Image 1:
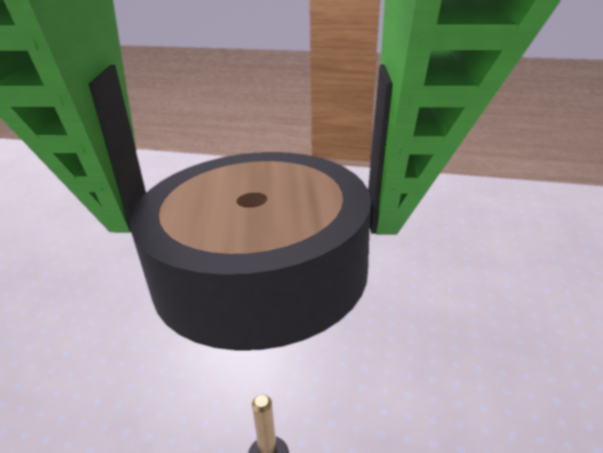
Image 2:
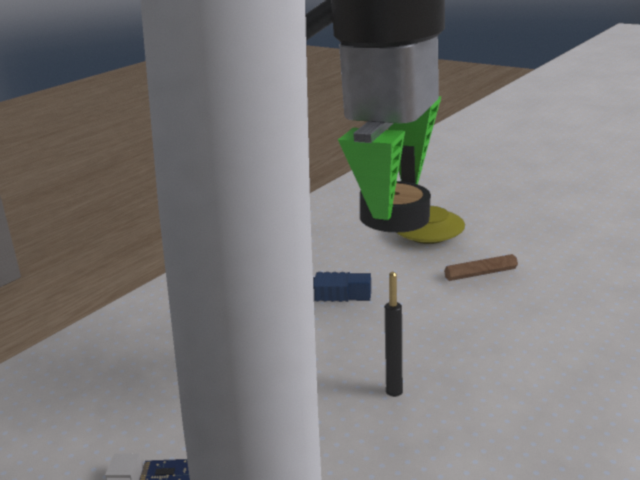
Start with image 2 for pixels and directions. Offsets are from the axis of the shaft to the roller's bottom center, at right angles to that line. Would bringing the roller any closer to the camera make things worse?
Yes
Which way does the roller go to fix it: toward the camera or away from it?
Away from the camera, 4 mm.
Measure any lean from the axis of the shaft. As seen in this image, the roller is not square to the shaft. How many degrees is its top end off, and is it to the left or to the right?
2.3 degrees, to the right
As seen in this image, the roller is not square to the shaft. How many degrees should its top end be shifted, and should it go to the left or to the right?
2.3 degrees, to the left
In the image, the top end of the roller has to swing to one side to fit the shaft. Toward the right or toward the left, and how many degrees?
Toward the left, 2.3°
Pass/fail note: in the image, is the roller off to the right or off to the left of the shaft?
Off to the right
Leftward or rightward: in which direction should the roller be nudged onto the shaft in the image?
Leftward
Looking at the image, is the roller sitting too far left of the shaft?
No
